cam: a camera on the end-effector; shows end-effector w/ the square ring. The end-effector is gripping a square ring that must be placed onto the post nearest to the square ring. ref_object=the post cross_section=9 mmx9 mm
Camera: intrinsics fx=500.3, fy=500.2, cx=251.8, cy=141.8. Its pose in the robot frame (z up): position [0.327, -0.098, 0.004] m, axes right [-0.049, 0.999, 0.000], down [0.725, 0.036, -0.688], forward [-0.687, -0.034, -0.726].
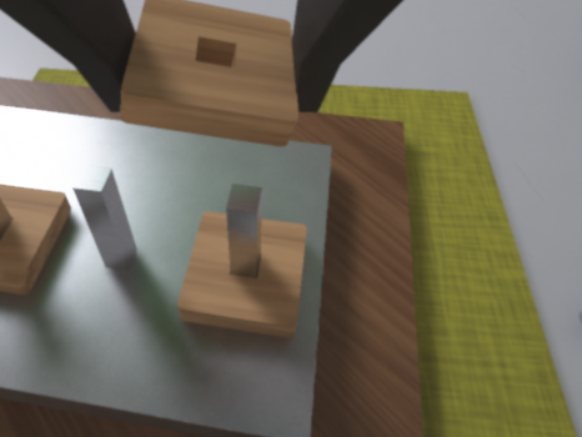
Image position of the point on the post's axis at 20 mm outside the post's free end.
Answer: (243, 150)
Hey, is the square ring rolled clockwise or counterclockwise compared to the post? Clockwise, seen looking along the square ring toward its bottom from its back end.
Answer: Counterclockwise
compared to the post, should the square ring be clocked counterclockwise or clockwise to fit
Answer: clockwise
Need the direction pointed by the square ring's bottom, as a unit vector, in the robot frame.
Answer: [-0.01, -0.22, -0.98]
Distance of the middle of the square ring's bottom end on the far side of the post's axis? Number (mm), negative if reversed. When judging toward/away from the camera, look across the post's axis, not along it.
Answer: +11.3
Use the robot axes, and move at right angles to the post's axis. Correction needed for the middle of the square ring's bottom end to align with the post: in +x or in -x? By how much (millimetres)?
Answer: +x, 10.3 mm
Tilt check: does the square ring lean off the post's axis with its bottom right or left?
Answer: Left
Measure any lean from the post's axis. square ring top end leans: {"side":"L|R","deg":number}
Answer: {"side":"R","deg":13}
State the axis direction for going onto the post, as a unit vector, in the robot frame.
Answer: [0.00, 0.00, -1.00]
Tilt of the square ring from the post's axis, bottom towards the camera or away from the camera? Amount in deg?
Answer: Away, 2°
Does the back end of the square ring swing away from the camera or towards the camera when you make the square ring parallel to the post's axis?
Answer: Away
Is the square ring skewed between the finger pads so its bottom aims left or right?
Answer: Left
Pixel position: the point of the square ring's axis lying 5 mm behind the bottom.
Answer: (213, 65)
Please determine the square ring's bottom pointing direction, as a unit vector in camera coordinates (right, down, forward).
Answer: [-0.22, 0.65, 0.72]
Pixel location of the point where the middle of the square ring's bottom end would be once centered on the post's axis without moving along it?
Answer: (242, 109)
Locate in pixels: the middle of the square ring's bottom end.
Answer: (210, 80)
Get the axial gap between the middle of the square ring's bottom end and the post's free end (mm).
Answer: 34.8 mm
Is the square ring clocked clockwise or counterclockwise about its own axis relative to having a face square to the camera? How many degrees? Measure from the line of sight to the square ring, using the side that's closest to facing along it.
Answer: Counterclockwise, 5°
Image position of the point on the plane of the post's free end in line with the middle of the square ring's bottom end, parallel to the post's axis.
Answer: (217, 169)
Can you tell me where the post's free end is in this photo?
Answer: (244, 197)
